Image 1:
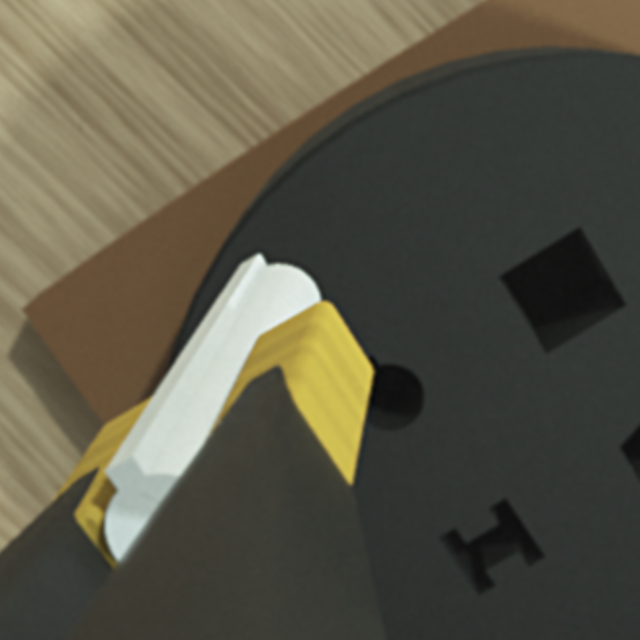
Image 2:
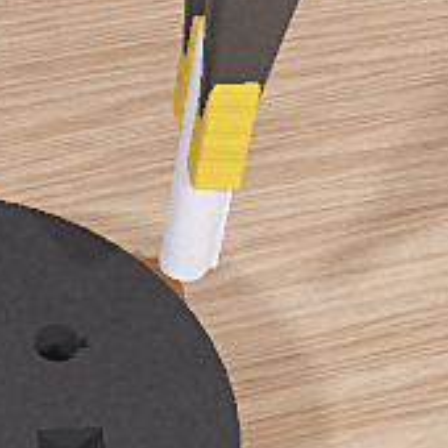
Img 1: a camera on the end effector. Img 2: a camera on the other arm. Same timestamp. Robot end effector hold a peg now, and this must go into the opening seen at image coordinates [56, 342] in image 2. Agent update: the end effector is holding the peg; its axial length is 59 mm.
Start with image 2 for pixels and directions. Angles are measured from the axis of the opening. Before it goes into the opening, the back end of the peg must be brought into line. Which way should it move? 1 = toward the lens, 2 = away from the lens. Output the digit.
1
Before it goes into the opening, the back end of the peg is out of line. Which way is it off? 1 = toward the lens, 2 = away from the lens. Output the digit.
2
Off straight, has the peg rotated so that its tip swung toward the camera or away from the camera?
Toward the camera
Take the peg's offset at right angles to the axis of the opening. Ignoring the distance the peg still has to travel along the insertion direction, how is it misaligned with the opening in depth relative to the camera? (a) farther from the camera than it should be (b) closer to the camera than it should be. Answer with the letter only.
a
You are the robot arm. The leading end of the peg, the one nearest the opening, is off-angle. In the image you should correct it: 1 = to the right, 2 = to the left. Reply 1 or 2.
2
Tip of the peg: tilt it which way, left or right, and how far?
2° to the left
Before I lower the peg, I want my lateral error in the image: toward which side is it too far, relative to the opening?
The right.
